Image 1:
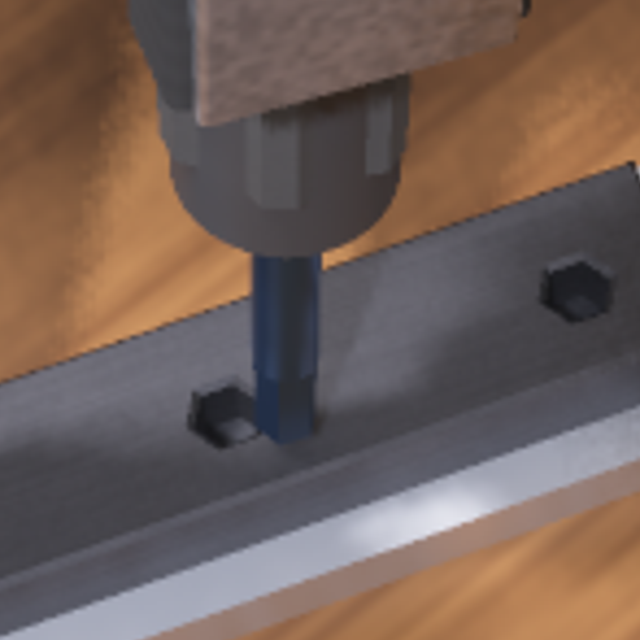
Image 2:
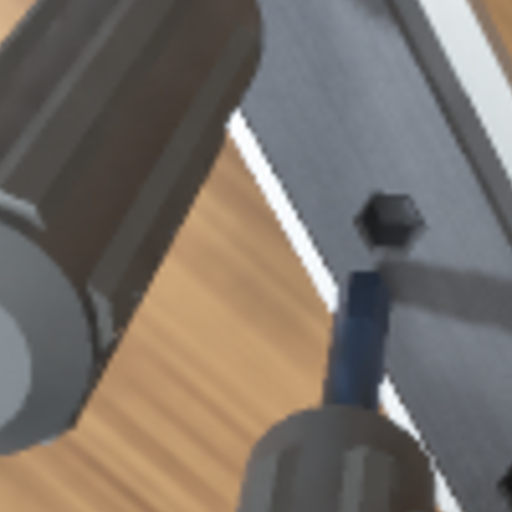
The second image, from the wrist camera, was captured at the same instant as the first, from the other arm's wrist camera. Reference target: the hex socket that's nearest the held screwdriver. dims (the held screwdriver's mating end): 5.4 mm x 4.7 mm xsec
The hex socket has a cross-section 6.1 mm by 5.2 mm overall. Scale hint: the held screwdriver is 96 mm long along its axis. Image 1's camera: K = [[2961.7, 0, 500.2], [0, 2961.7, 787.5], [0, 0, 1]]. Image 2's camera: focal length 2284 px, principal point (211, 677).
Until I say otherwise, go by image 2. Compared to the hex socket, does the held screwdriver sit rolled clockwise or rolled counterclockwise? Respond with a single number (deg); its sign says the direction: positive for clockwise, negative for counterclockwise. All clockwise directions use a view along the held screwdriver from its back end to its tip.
0

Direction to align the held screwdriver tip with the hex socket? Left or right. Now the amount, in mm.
right, 0.2 mm

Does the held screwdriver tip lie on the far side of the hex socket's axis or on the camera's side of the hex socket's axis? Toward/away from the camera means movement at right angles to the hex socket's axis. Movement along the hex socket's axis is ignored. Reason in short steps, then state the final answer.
Image 2: tip at (364, 290), hex socket at (389, 224)
Image 1: tip at (285, 420), hex socket at (226, 412)
Let g be the gap along the axis, d the offset away from image 2's camera, and s the offset to the right in image 2
s ≈ -0.2 mm
In image 2 it looks 6.8 mm out along the axis: 0.41 g + 0.91 d = 6.8
In image 1 it looks -1.6 mm out along the axis: 0.48 g - 0.52 d + 0.71 s = -1.6
Solving: g = 3.4 mm, d = 5.9 mm
=> far side

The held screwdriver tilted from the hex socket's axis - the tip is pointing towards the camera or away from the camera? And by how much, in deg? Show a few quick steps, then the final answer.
Tip at (364, 290)
30 mm back along its center line: (343, 456)
If it were straight, that would be at (314, 434)
The difference has a component of 12.4 px away from the camera
At about 9.95 px/mm, that's 12.4 / 9.95 = 1.2 mm
Its back end leans asin(1.2 / 30) = 2° that way, so its tip points towards the camera
=> towards, 2°
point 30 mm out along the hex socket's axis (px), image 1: (186, 224)
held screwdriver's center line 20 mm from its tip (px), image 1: (285, 281)
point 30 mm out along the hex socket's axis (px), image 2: (342, 361)
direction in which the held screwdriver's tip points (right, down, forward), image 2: [0.11, -0.62, 0.78]
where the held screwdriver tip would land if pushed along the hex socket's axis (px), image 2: (369, 276)
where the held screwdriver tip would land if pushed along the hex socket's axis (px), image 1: (288, 439)

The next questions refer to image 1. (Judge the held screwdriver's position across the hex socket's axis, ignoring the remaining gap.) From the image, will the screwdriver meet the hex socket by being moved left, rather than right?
Yes

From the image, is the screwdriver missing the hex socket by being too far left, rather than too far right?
No

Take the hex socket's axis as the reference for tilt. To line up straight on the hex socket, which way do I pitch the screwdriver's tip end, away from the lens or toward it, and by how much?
Away from the lens, 3°

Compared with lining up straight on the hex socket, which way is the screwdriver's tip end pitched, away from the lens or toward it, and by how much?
Toward the lens, 3°
